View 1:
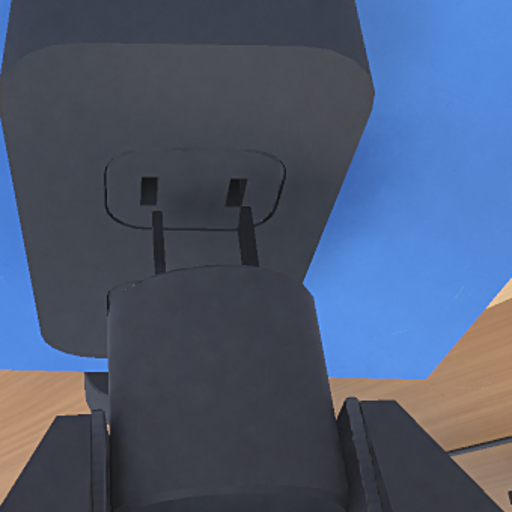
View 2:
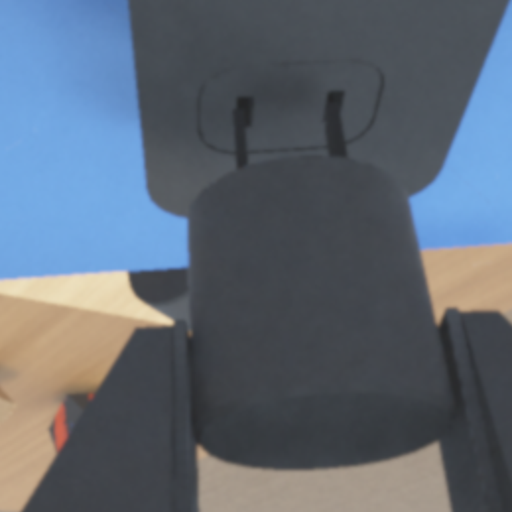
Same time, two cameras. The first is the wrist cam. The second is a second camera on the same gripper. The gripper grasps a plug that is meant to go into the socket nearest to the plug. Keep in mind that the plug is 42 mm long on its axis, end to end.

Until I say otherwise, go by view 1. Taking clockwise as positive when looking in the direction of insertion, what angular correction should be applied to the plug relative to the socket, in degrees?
3°
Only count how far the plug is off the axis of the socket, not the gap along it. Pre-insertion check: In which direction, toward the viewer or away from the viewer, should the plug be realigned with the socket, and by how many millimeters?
Toward the viewer, 2 mm
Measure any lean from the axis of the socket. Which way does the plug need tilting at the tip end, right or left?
Right
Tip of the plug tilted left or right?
Left
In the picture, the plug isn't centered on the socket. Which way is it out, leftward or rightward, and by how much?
Rightward, 1 mm
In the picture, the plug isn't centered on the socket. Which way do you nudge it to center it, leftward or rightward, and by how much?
Leftward, 1 mm
